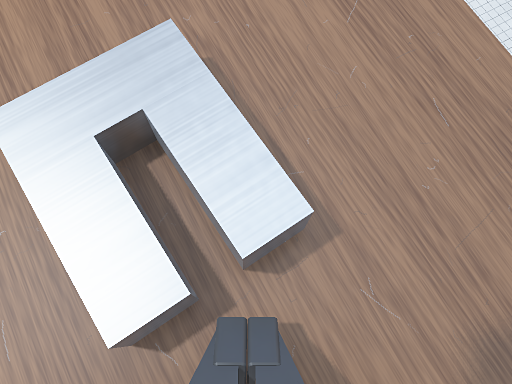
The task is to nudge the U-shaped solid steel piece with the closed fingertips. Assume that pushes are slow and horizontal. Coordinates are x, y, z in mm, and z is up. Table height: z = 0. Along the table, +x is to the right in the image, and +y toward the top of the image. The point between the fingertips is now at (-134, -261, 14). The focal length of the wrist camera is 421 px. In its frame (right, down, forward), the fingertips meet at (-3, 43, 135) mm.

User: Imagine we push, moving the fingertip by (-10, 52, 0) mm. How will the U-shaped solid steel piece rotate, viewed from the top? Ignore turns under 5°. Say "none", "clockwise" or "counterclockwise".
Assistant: counterclockwise

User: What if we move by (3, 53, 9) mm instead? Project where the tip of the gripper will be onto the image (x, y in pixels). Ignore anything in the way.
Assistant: (256, 163)

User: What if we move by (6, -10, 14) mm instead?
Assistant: (267, 365)
